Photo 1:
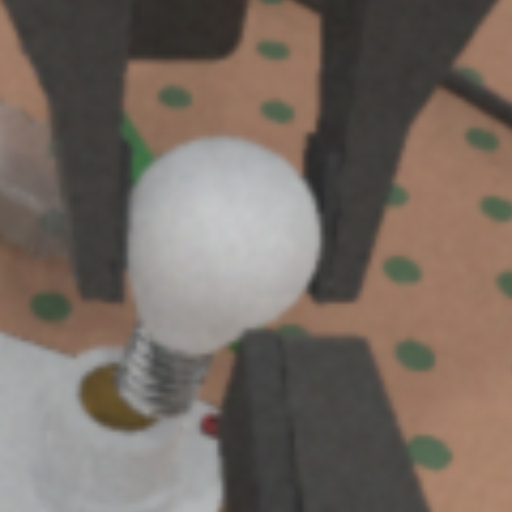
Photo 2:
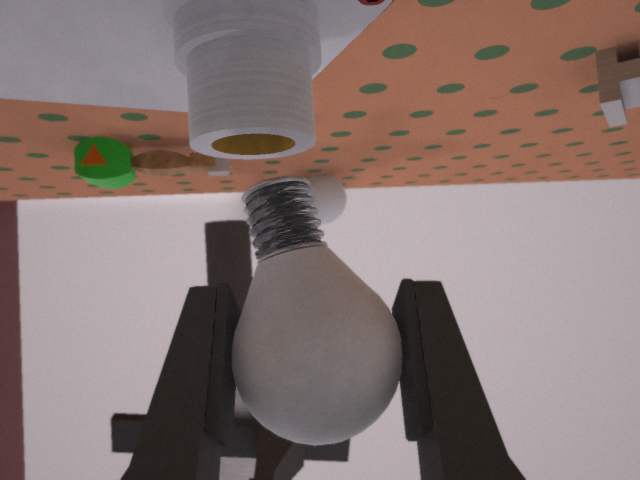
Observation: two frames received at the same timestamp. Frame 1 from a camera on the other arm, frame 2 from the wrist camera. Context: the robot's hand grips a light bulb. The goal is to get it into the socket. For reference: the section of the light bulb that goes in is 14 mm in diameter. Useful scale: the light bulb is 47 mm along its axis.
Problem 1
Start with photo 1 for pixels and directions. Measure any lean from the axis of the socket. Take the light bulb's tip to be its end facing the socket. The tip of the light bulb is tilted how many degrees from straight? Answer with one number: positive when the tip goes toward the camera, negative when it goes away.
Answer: +13°

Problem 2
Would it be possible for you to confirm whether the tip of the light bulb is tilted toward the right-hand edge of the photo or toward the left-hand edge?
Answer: It is tilted toward the left-hand edge.

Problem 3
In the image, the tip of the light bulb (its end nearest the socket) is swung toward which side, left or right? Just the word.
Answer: left

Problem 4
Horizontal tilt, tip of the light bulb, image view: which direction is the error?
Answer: Left

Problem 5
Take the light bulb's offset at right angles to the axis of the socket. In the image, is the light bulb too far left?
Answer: No

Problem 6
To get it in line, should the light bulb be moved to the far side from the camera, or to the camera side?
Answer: To the far side from the camera, 4.0 mm.

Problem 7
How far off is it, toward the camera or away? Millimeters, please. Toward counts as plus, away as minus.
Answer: +4.0 mm

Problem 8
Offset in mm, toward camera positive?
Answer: 4.0 mm
